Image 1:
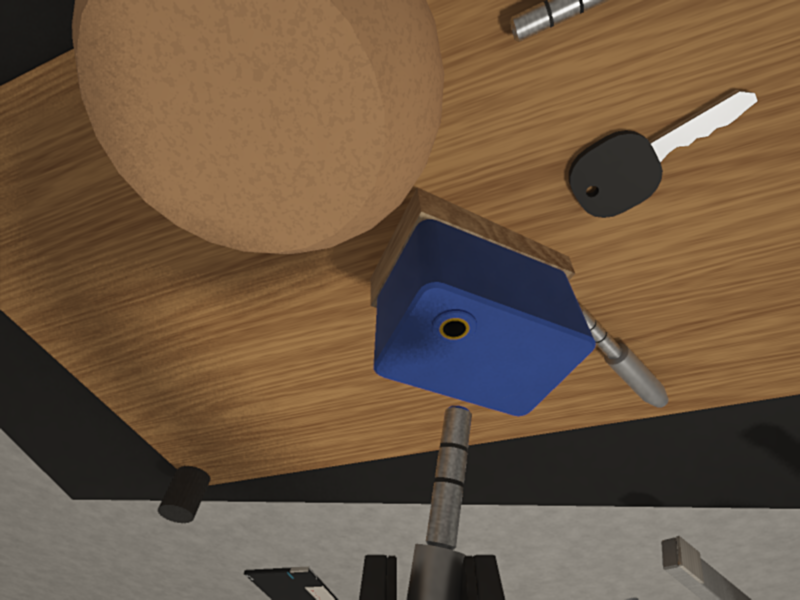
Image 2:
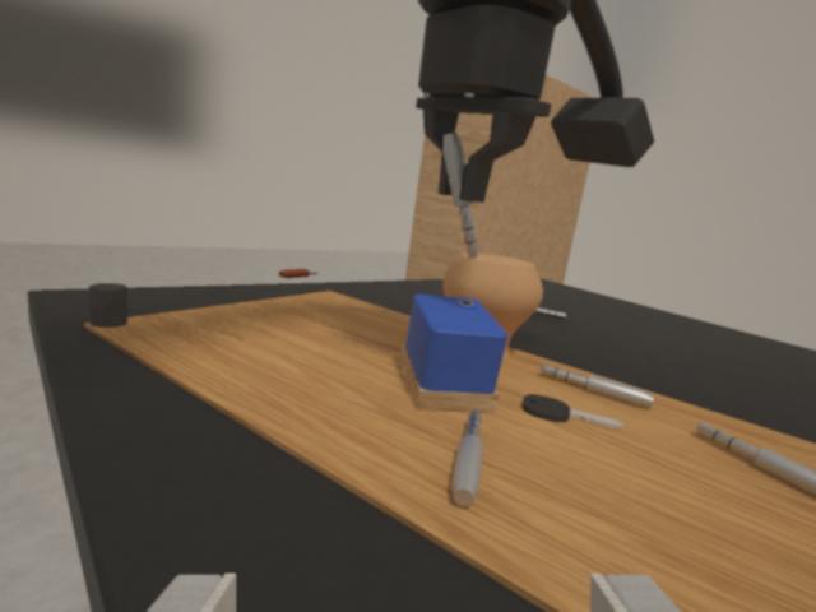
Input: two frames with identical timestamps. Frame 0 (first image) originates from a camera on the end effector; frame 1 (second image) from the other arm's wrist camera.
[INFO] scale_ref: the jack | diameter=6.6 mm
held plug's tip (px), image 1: (459, 408)
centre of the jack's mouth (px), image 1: (454, 328)
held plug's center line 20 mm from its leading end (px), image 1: (447, 497)
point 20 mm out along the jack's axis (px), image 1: (461, 384)
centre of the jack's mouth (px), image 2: (466, 303)
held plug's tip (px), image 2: (473, 257)
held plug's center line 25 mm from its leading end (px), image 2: (465, 213)
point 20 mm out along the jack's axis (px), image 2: (473, 269)
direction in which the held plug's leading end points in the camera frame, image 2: [0.23, 0.92, 0.32]
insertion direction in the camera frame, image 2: [-0.15, 0.94, 0.32]
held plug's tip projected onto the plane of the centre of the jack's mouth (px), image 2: (464, 302)
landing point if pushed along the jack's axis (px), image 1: (449, 329)
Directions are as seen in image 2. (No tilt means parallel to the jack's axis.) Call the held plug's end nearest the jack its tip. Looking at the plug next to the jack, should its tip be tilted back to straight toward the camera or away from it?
Its tip should be tilted back toward the camera.
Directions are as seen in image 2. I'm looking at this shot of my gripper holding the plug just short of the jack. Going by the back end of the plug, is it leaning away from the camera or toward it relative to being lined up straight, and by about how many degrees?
Toward the camera, 4°
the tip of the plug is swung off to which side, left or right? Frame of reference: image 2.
right
